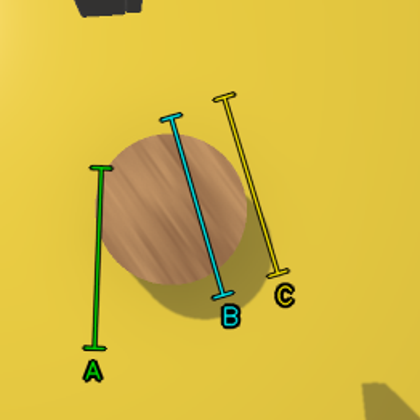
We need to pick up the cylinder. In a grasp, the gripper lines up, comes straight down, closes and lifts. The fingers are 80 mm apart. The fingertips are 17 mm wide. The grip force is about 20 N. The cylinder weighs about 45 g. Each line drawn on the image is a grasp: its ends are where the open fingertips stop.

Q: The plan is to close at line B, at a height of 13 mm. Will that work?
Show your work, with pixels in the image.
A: Open fingertips: [171, 117] and [222, 295]
Way in: clear.
The fingers overlap it by 12 mm from their tips.
Width at the pads: 60 mm
Once gripped, the pads press on it about 5° from head-on.
Weight: about 45 g
Center of mass: [168, 210], 12 mm horizontally from the middle of where it's gripped
The pads can hold that.
Answer: Yes
